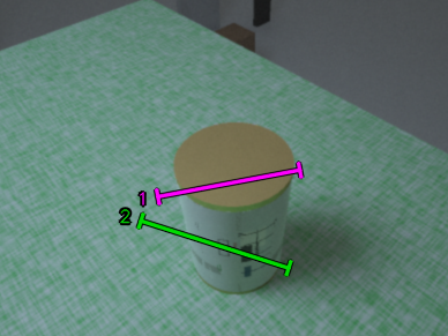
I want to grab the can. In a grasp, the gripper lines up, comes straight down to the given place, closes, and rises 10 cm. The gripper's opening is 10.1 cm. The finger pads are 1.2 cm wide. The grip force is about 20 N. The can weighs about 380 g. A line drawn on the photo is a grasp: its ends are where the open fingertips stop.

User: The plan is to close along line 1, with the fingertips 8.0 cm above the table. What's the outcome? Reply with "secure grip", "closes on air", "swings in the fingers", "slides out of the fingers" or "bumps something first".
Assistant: secure grip
